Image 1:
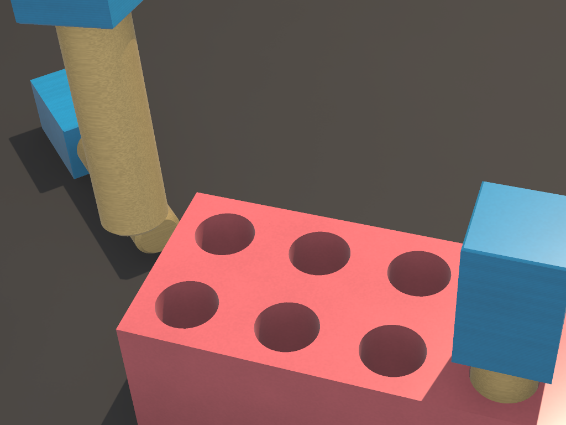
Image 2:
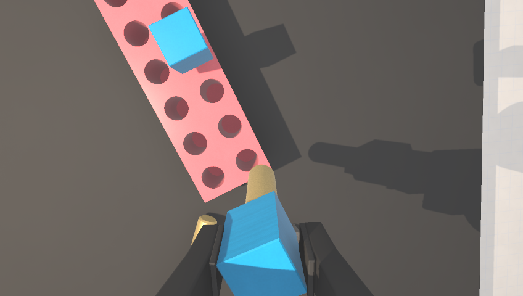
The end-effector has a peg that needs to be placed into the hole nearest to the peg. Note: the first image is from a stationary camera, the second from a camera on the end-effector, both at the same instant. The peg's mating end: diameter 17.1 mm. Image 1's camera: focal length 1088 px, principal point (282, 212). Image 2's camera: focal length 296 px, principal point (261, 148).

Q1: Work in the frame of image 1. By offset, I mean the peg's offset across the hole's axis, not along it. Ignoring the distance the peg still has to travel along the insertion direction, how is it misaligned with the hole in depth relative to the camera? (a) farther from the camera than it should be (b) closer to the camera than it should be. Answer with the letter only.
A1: b

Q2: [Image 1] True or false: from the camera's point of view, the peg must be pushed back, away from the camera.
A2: True

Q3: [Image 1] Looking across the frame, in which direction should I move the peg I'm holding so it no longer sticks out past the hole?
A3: To the right.

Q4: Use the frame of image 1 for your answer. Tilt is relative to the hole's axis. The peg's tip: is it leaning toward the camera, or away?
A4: toward

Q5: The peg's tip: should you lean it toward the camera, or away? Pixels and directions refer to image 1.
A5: away
